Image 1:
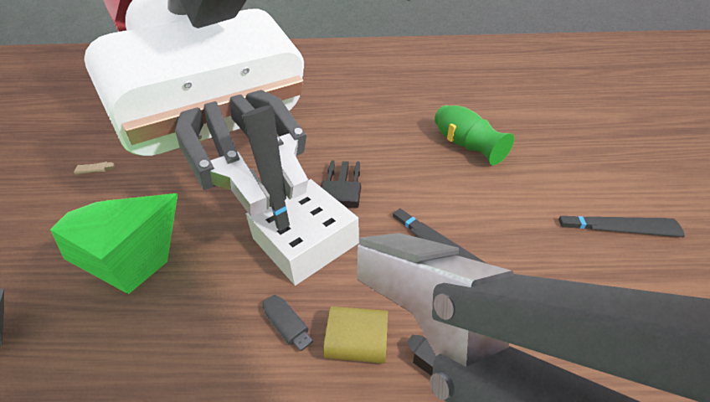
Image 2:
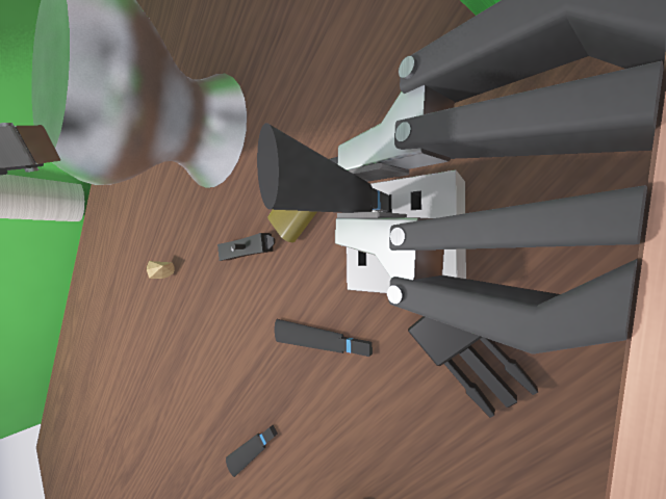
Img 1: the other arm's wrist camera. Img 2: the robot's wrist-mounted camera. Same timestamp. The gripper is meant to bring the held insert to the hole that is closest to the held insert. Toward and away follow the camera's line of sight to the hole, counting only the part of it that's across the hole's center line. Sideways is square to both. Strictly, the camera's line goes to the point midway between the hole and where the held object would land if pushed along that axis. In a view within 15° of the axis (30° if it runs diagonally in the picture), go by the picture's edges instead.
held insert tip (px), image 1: (283, 226)
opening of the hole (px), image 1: (283, 229)
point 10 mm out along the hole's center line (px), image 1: (281, 218)
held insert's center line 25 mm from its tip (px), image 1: (275, 192)
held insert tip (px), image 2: (384, 203)
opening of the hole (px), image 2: (387, 203)
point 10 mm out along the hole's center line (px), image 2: (377, 201)
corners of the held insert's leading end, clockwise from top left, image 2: (380, 195), (388, 194), (389, 211), (380, 211)
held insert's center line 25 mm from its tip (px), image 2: (362, 196)
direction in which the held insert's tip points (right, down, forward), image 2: [0.48, -0.06, 0.88]
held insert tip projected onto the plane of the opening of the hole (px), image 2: (386, 204)
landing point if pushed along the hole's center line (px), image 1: (284, 229)
